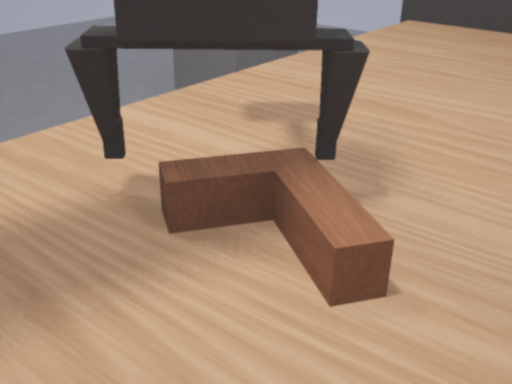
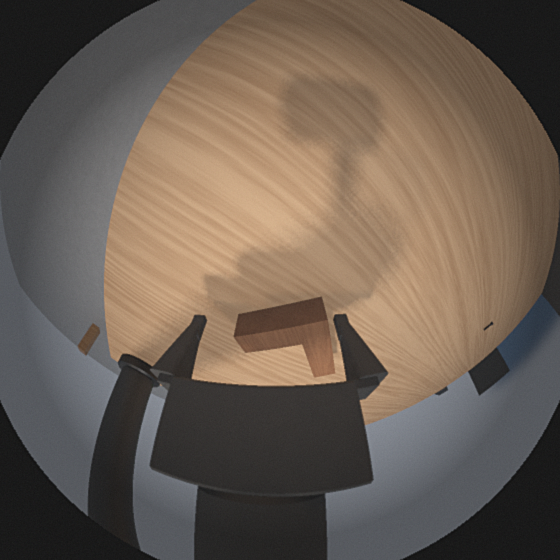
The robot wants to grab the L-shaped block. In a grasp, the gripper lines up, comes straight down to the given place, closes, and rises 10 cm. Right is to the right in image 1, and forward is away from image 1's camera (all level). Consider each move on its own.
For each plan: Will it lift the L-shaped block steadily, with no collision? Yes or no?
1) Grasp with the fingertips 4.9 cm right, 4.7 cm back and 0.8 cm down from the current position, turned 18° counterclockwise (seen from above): Yes
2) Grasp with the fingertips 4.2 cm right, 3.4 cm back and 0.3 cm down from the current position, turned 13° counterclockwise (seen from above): Yes
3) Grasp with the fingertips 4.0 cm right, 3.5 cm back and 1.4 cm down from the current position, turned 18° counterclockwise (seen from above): Yes
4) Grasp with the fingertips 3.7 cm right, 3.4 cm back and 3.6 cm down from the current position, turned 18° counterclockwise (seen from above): No
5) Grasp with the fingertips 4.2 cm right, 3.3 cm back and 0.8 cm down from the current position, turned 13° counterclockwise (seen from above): Yes
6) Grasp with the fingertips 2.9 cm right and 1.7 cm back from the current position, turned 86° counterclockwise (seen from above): Yes
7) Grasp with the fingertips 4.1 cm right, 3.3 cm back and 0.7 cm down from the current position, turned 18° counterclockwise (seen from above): Yes
